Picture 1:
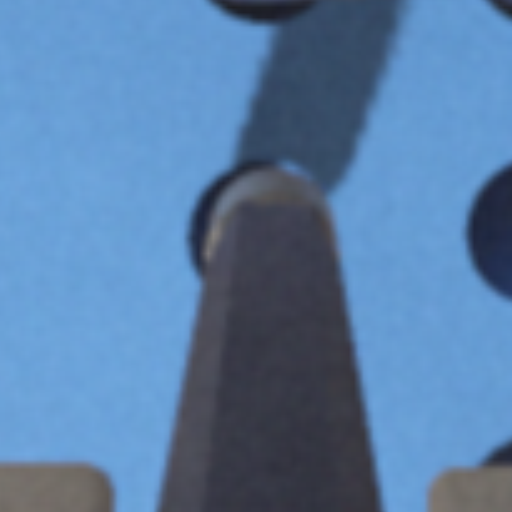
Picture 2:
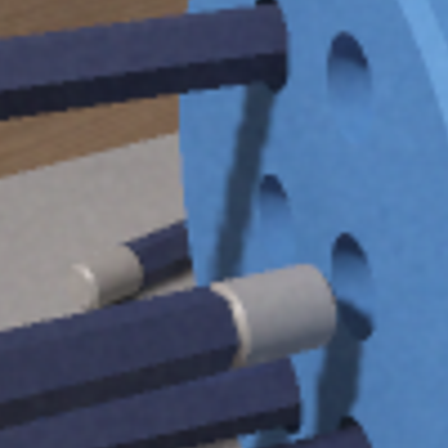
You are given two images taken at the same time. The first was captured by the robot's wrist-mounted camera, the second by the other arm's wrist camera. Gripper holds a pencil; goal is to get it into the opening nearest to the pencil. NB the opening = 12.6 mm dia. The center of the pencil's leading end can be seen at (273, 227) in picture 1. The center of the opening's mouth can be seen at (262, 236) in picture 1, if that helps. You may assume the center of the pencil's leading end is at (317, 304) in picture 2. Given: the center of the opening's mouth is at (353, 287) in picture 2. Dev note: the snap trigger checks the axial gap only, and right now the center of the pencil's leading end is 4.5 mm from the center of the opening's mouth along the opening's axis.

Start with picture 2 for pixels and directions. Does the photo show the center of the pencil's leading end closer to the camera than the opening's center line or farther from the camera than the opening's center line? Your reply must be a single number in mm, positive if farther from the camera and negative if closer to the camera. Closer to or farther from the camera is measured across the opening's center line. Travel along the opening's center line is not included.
0.5
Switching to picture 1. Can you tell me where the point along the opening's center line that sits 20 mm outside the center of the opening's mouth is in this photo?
(318, 268)
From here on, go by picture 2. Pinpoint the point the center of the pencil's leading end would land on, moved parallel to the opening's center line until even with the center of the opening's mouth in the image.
(353, 297)
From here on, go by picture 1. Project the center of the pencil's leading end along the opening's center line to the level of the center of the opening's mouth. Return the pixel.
(262, 221)
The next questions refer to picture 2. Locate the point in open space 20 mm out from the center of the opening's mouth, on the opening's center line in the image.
(188, 319)
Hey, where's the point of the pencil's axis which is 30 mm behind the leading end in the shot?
(84, 359)
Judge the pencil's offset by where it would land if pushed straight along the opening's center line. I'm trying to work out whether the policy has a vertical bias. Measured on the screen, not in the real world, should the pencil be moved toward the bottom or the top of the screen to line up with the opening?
Top
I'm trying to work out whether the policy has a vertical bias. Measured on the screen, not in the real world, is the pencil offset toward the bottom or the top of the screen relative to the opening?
Bottom
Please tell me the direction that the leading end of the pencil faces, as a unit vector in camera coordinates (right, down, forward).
[0.73, -0.18, 0.66]
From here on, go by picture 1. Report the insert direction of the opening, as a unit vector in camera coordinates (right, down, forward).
[-0.21, -0.04, 0.98]
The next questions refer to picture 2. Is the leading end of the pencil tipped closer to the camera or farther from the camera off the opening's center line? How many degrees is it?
farther, 12.4°
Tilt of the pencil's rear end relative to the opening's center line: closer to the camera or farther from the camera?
closer
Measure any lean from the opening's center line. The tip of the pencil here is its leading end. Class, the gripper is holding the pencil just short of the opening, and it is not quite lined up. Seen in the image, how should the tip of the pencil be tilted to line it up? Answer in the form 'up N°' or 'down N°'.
down 1.6°
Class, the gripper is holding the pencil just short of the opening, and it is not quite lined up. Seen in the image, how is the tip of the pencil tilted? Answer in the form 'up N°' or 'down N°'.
up 1.6°
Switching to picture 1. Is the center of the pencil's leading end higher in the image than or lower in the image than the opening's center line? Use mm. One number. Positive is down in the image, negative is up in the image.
-1.2
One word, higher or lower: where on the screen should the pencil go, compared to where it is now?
lower
